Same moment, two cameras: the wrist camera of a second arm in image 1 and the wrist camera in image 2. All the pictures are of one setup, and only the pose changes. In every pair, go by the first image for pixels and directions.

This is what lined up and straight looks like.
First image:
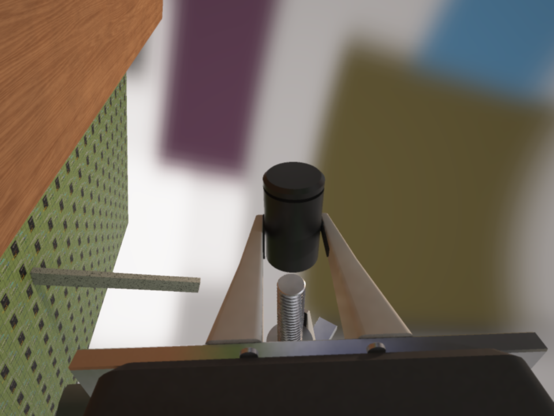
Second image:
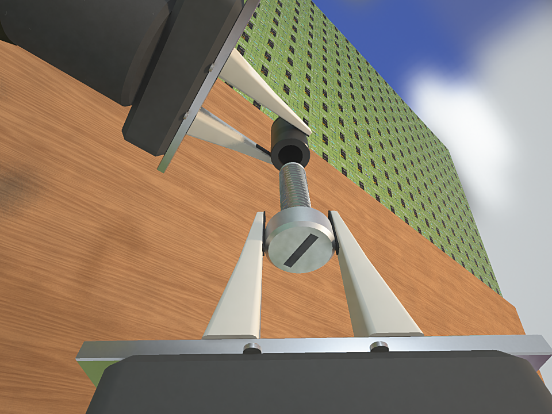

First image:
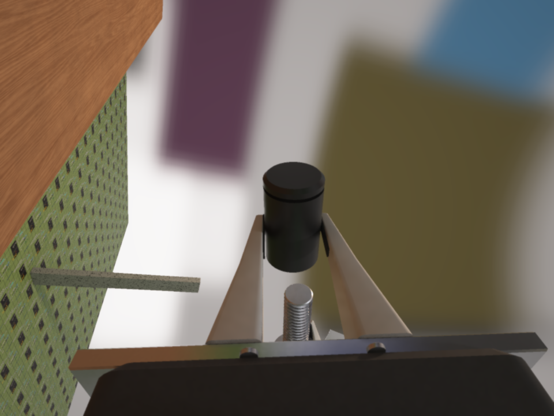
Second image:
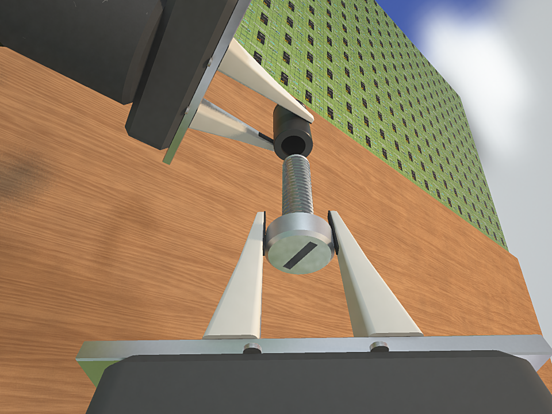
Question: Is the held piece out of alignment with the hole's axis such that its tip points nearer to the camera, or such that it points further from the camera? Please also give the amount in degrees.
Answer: 2.2 degrees further

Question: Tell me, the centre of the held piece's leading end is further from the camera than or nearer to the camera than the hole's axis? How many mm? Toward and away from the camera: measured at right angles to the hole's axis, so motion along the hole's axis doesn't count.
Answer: 2 mm nearer
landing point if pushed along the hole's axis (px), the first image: [300, 257]
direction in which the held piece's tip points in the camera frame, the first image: [0.01, -0.83, -0.55]

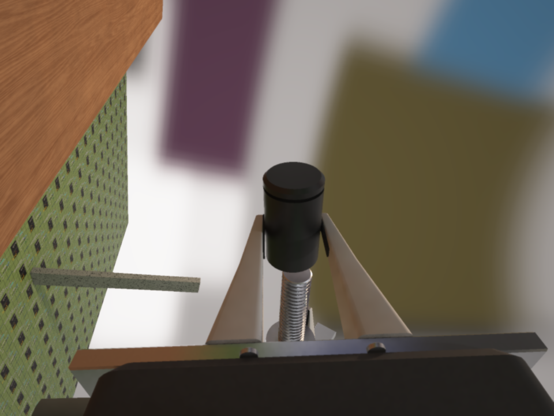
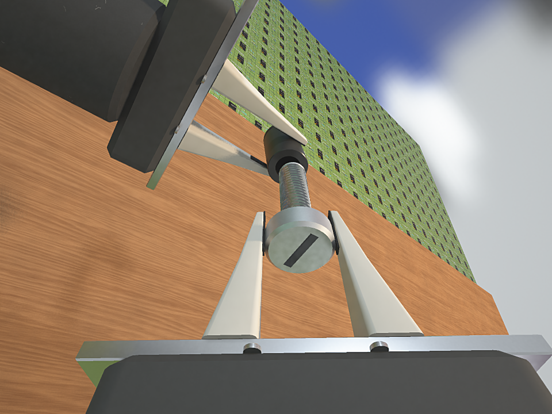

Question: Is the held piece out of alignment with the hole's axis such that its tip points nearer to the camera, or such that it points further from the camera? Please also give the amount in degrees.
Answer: 4.1 degrees further

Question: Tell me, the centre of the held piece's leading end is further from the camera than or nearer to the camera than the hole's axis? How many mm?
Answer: 1 mm nearer
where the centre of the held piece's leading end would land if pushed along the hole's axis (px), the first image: [297, 254]
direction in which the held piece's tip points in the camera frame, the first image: [0.04, -0.85, -0.52]

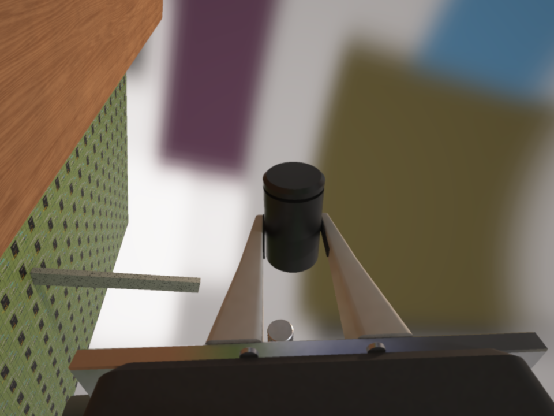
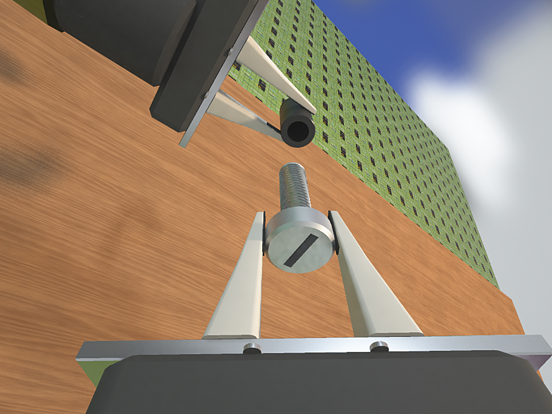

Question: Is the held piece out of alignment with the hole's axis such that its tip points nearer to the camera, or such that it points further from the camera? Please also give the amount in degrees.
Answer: 0.0 degrees

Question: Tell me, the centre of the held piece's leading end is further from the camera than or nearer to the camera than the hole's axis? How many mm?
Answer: 5 mm nearer
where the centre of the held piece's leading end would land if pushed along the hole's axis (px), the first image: [279, 260]
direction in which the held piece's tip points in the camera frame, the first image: [-0.01, -0.81, -0.58]

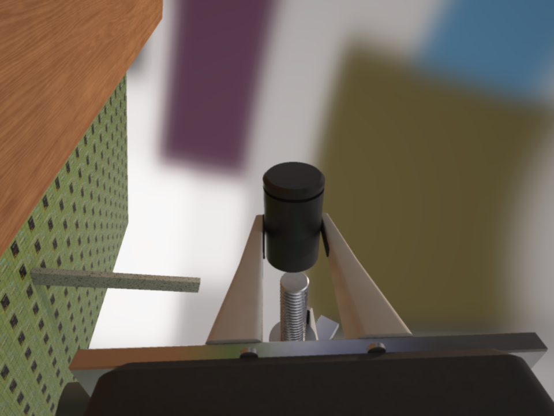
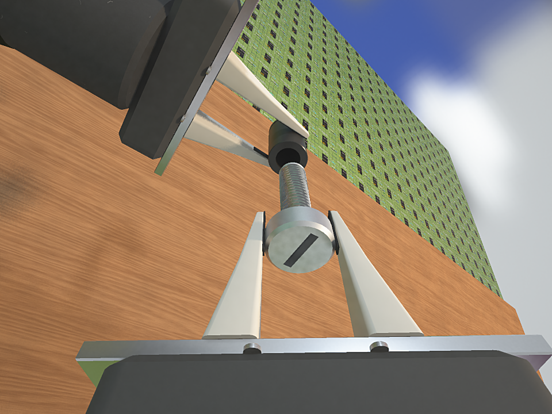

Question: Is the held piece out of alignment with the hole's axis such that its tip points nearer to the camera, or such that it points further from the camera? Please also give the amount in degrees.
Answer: 0.0 degrees

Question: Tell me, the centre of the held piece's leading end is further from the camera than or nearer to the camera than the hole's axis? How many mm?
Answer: 1 mm further
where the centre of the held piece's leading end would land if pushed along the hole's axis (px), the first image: [295, 252]
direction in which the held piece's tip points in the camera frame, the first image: [-0.01, -0.81, -0.58]

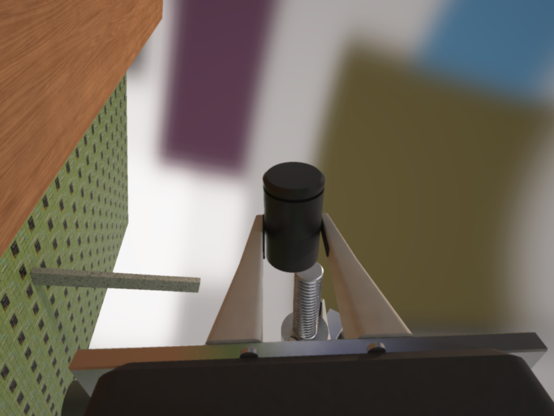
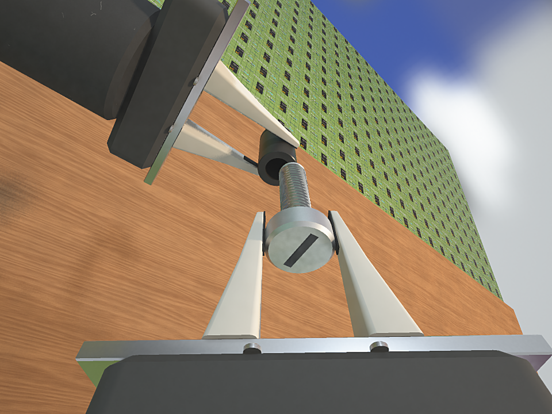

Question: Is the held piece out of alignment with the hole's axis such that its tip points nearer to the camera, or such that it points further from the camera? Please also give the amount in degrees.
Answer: 0.0 degrees

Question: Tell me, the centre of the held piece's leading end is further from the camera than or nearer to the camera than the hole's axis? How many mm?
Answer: 5 mm further
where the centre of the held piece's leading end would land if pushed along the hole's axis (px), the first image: [310, 248]
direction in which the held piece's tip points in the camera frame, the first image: [-0.01, -0.81, -0.58]
